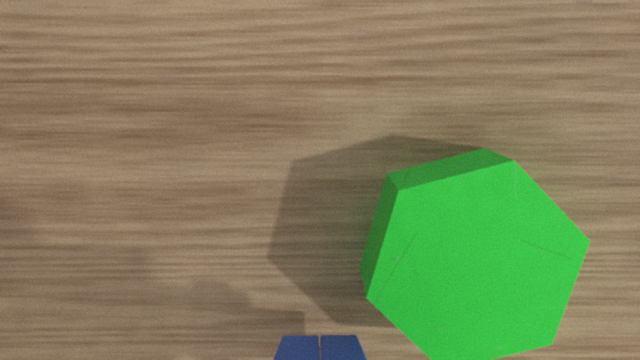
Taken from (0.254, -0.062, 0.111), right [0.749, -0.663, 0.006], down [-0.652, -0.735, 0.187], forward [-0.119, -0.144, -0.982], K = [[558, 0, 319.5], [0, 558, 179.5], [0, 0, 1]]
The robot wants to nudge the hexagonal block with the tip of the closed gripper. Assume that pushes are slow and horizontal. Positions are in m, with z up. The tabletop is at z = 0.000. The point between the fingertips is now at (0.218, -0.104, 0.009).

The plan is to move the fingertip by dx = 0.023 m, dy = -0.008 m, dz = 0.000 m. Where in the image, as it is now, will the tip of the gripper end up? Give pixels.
(433, 316)

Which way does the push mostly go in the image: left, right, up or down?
right

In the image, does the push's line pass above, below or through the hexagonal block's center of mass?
Below it

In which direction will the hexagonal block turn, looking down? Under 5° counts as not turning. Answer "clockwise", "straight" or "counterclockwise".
counterclockwise
